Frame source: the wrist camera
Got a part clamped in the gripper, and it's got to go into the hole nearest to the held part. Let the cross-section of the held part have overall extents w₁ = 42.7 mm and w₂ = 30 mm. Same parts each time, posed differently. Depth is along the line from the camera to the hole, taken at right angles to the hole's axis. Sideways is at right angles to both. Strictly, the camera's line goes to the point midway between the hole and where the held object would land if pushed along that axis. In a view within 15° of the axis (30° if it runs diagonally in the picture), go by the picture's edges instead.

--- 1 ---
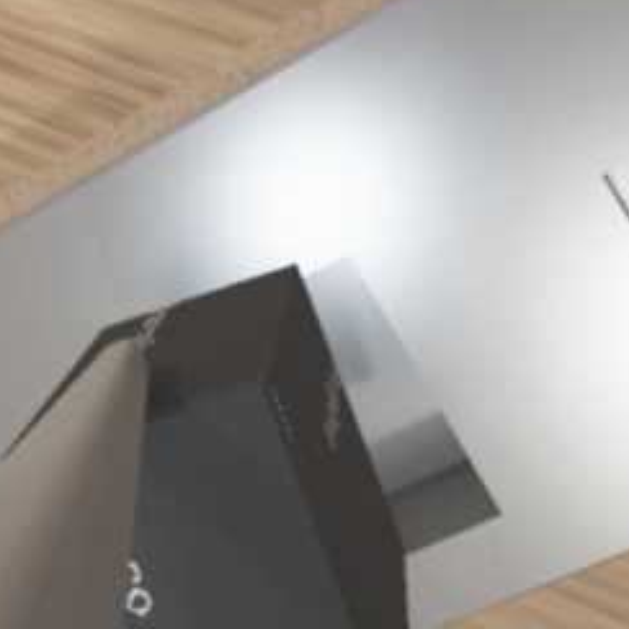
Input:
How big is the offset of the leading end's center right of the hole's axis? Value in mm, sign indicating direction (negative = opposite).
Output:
-10.7

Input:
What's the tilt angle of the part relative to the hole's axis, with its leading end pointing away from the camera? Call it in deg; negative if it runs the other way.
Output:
5
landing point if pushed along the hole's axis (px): (266, 404)
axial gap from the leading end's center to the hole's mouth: 9.3 mm

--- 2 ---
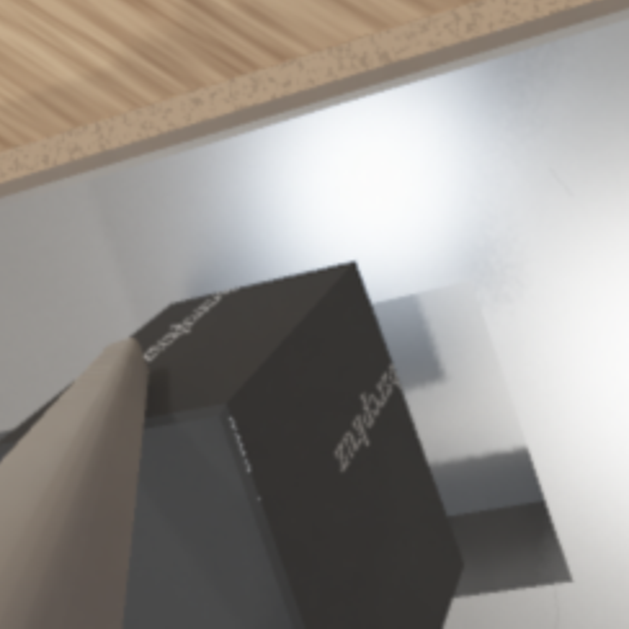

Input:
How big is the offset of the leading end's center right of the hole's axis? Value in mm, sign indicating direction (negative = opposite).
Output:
-14.3

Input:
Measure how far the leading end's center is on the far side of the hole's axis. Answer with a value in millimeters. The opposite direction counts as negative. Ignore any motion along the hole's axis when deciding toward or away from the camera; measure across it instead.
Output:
-0.1

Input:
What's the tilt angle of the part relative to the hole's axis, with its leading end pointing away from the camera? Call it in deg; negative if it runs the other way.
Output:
-3
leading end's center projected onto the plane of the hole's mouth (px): (319, 409)
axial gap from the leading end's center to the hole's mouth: 4.6 mm

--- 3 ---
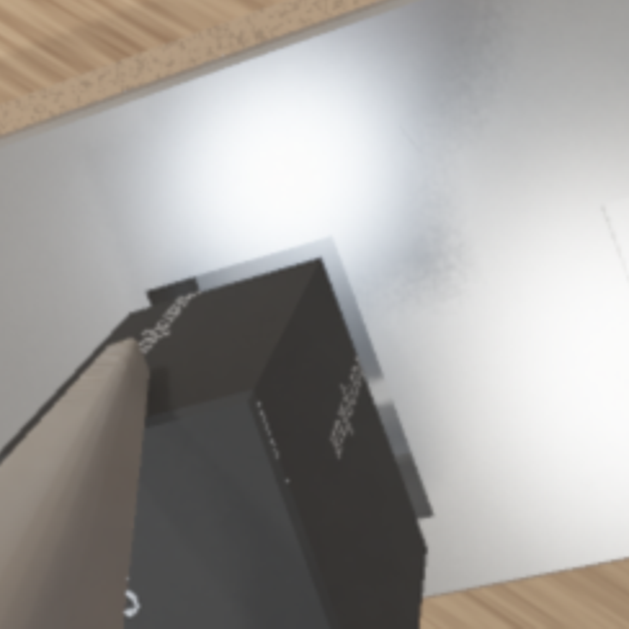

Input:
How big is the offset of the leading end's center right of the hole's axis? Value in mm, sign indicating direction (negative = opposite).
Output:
0.0

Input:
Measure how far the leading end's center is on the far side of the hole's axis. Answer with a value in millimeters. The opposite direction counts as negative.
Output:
0.0

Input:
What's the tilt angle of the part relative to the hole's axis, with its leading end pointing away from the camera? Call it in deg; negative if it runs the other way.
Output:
0
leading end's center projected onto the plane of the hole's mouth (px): (286, 400)
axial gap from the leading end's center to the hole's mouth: 7.5 mm

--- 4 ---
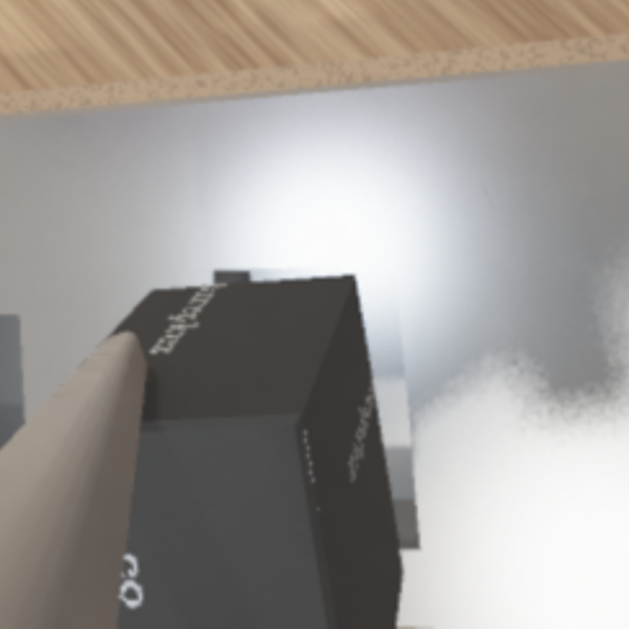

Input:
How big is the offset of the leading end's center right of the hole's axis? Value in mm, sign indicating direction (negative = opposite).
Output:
-0.3

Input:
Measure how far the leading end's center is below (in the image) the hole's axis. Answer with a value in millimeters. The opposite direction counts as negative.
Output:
-2.6

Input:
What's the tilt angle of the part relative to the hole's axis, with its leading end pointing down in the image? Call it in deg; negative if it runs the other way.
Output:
-10
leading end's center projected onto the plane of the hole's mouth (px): (310, 387)
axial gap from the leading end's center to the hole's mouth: 20.7 mm

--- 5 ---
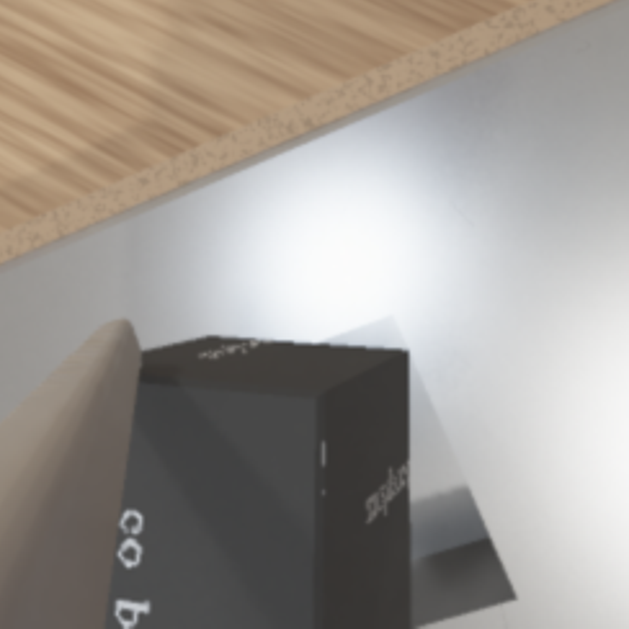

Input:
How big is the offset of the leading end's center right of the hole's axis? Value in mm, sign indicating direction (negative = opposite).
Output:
-6.2

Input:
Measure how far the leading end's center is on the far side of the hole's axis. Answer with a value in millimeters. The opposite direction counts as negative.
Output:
-0.2

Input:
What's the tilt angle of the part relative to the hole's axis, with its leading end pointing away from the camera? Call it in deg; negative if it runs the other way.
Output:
9
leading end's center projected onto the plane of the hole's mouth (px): (321, 464)
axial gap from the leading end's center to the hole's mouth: 11.6 mm

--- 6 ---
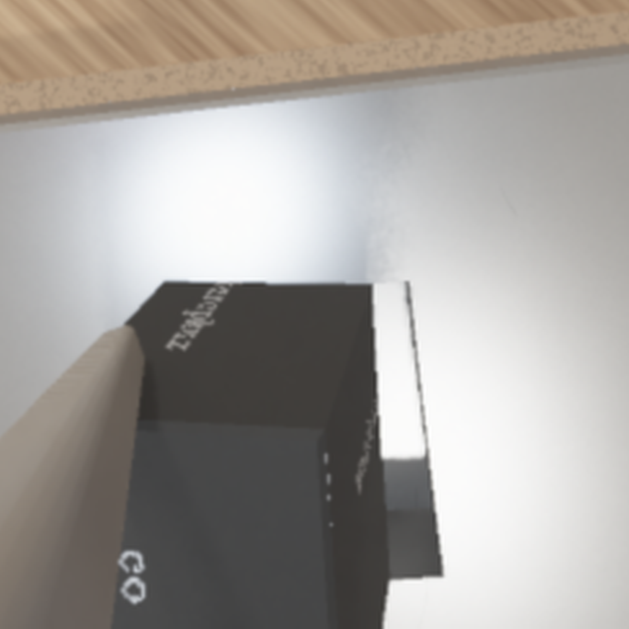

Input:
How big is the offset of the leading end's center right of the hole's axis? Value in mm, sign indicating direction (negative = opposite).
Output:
-6.7

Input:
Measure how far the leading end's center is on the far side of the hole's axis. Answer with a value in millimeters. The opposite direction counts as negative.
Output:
-3.1

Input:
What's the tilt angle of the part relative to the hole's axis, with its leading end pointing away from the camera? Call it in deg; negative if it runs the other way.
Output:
-5
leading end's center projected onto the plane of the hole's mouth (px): (279, 410)
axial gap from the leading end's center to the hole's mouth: 5.7 mm

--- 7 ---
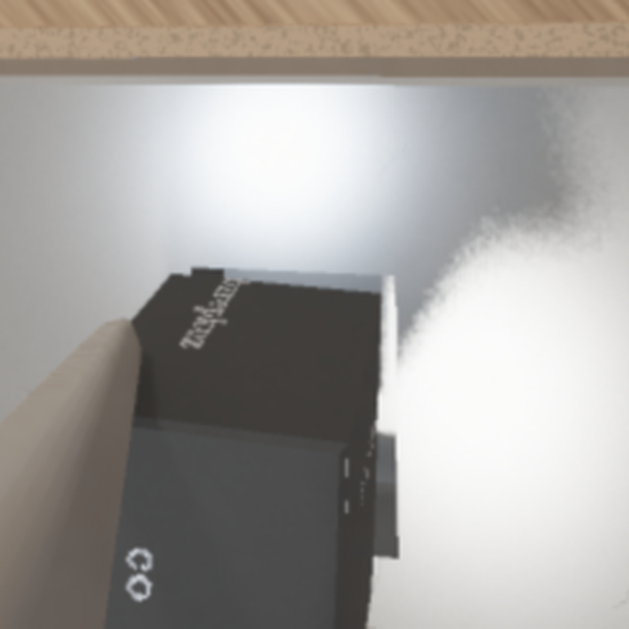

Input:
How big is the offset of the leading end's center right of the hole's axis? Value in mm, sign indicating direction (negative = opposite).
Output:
-2.2

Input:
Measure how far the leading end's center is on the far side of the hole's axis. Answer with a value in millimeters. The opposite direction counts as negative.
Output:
-1.4

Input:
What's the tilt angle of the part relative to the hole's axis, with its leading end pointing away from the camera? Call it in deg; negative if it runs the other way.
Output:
0
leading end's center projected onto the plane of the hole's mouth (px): (283, 397)
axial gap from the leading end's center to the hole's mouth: 9.3 mm
